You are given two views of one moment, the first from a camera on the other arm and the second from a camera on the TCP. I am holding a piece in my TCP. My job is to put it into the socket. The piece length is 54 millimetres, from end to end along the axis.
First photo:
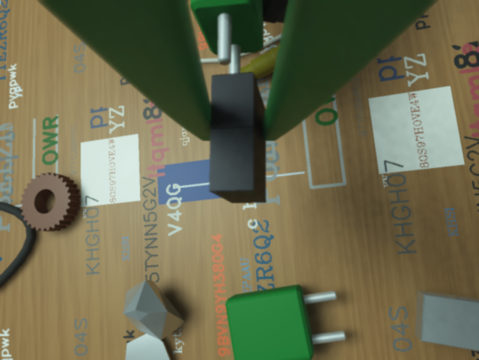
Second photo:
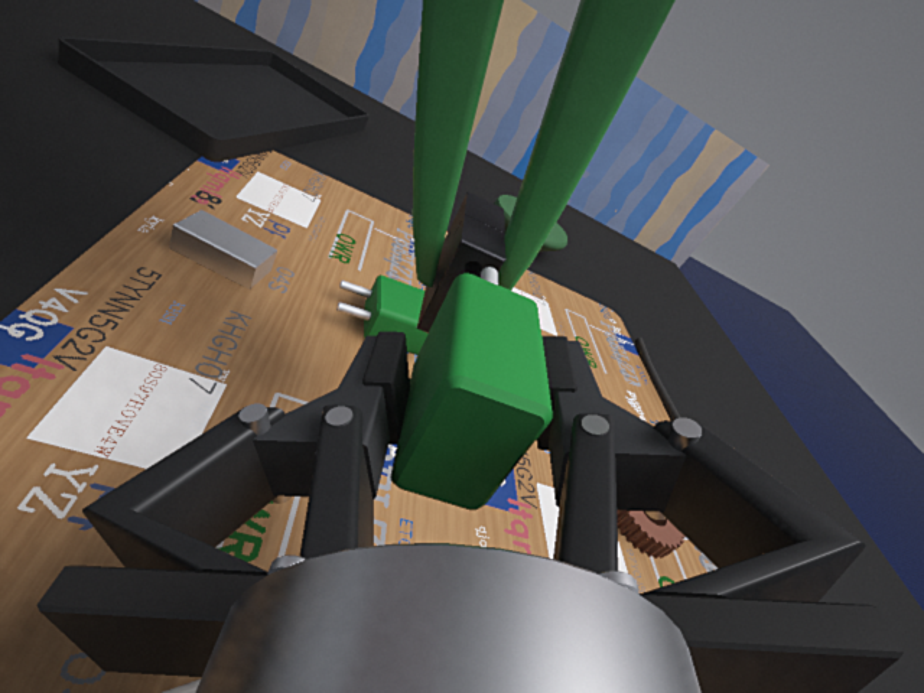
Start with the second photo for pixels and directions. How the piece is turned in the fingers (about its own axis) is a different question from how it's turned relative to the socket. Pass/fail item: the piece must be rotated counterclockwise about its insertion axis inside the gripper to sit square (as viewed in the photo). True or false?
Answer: True
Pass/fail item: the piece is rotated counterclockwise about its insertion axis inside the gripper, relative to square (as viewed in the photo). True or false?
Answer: False
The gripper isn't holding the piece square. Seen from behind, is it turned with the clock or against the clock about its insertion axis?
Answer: It's turned with the clock.
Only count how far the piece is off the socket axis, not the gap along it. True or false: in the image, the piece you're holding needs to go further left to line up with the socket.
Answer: True
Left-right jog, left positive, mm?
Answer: 5 mm
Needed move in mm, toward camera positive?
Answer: -2 mm
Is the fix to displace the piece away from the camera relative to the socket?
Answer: Yes
